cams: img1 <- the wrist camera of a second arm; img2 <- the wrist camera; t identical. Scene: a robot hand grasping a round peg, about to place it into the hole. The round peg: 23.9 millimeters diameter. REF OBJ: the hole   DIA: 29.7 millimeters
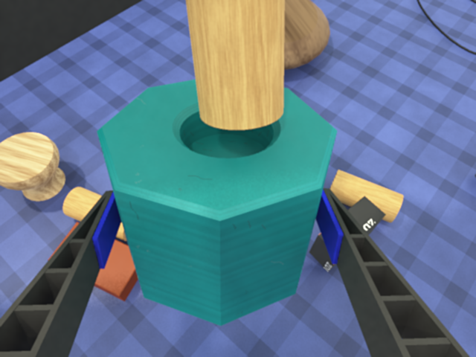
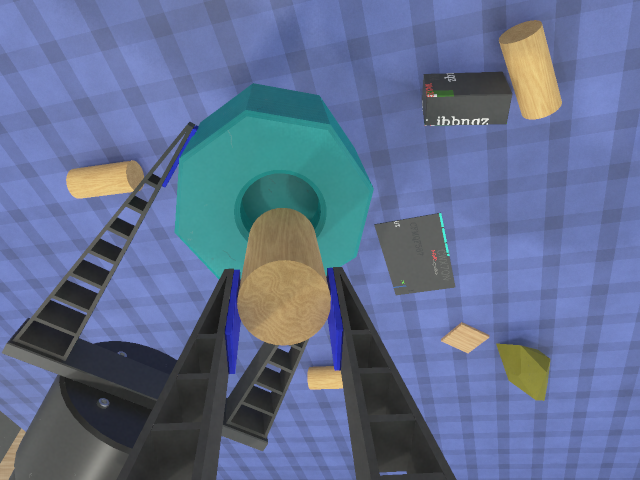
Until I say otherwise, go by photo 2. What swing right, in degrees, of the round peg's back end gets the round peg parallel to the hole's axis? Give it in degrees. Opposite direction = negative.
-0.3
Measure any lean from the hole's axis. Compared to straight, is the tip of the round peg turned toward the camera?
No
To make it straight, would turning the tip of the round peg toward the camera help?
Yes
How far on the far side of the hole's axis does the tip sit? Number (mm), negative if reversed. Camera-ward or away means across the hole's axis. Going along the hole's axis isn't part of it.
6.7
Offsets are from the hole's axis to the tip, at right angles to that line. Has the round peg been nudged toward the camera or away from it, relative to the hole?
Away from it
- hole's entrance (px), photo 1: (226, 124)
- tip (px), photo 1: (241, 111)
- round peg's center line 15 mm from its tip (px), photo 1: (238, 58)
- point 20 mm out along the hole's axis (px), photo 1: (227, 63)
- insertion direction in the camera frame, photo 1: [-0.03, 0.75, 0.66]
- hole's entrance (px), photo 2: (280, 213)
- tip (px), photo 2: (282, 240)
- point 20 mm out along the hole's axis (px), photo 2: (280, 238)
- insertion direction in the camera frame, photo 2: [-0.07, -0.46, 0.89]
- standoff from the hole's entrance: 8.1 mm
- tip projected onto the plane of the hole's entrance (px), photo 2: (282, 230)
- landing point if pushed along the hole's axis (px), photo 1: (240, 134)
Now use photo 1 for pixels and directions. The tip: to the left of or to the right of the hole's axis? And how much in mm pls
4.3 mm right
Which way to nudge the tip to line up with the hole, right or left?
left
